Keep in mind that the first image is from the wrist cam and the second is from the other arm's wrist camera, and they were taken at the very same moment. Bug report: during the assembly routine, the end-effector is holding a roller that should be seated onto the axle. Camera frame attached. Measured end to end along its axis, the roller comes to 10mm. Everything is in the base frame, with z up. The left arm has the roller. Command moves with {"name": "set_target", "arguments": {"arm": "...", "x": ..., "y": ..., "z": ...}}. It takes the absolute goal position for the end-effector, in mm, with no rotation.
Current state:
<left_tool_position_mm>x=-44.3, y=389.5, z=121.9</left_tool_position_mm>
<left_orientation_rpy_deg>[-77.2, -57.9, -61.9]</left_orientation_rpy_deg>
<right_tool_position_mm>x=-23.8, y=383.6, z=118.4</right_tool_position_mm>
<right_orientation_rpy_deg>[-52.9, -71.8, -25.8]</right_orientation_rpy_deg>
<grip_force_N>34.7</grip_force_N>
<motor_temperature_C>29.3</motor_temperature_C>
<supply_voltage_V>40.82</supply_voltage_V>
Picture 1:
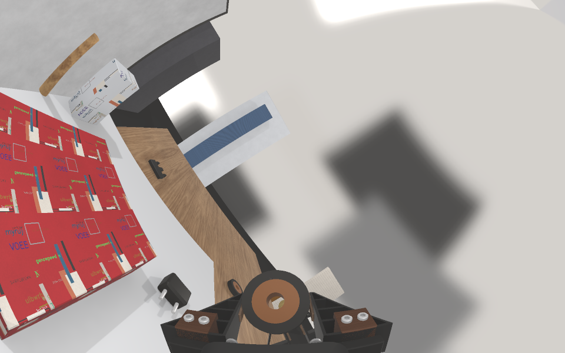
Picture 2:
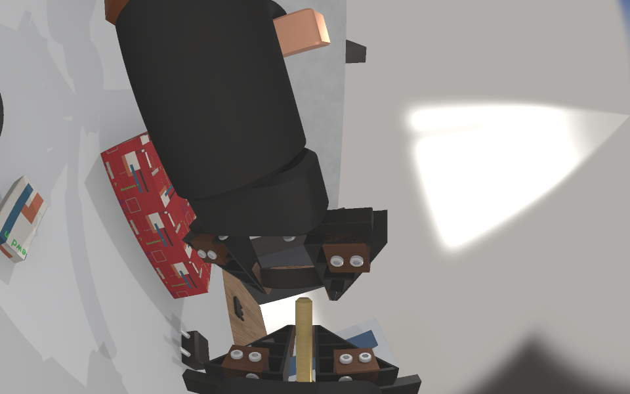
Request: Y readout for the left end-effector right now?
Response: 389.5 mm
